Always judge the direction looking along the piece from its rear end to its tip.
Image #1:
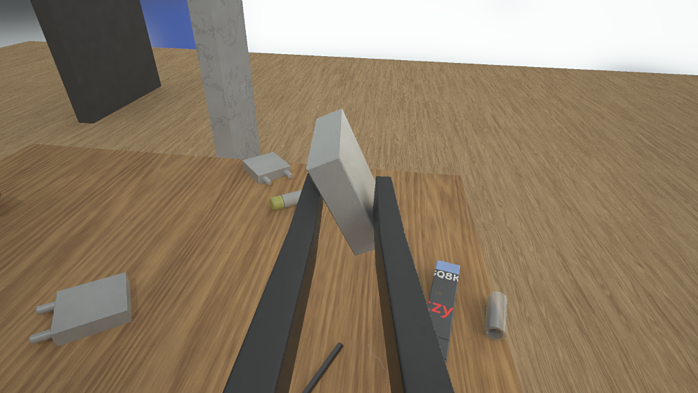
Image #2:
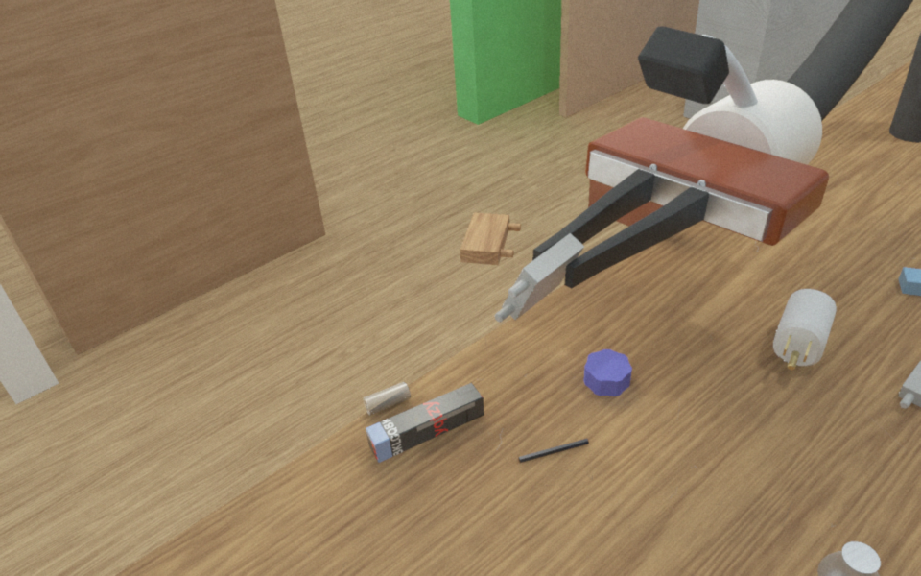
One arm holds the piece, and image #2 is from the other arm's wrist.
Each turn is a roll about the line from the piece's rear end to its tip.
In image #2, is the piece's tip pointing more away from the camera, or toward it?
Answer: toward
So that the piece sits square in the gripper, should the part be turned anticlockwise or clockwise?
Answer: clockwise
